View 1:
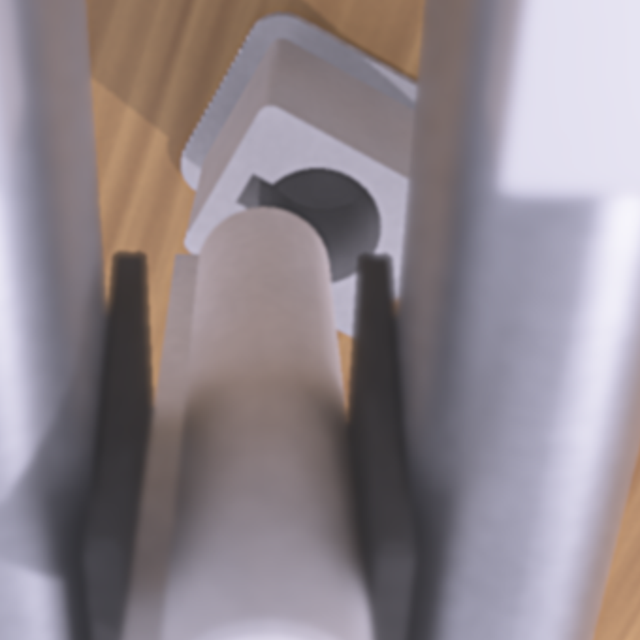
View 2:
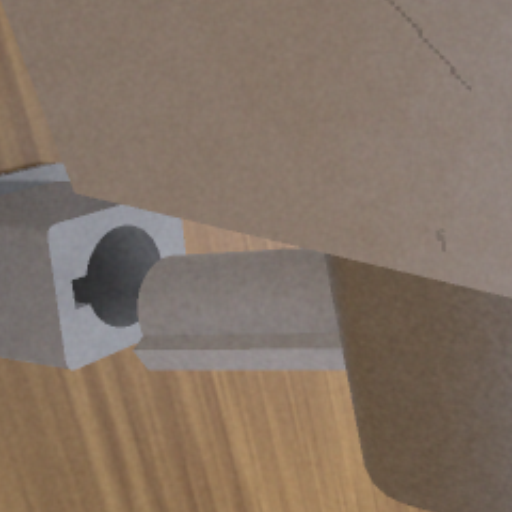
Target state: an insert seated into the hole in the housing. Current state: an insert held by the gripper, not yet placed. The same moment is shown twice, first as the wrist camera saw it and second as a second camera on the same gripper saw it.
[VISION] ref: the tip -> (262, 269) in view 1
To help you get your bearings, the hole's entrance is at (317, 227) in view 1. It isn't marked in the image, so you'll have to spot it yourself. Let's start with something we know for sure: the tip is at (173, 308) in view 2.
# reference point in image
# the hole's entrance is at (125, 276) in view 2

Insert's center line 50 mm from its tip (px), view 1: (265, 580)
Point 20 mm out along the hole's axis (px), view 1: (308, 339)
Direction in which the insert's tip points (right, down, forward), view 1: [0.02, -0.43, 0.90]
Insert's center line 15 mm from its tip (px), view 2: (295, 304)
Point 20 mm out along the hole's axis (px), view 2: (281, 295)
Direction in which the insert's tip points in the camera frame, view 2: [-0.89, 0.04, 0.46]
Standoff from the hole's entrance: 9.8 mm
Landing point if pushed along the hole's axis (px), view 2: (99, 298)
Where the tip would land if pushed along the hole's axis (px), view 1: (269, 217)
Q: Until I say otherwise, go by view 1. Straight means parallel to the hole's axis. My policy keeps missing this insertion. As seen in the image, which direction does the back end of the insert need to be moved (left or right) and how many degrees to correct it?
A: Left, 3 degrees
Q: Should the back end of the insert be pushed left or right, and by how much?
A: Left, 3°
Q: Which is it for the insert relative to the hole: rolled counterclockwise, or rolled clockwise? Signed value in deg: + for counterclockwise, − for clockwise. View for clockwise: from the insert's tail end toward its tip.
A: 29
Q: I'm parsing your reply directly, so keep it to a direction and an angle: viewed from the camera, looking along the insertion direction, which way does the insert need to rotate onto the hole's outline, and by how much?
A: clockwise 29°
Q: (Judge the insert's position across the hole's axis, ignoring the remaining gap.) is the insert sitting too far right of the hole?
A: no
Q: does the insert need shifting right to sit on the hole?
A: yes
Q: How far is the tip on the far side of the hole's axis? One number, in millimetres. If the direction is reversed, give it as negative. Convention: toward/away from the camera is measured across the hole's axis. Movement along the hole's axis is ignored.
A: -0.4
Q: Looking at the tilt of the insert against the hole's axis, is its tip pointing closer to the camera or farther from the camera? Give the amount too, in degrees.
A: Farther, 7°
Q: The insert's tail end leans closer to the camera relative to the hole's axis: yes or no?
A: Yes
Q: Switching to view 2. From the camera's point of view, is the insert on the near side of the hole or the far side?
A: The near side.
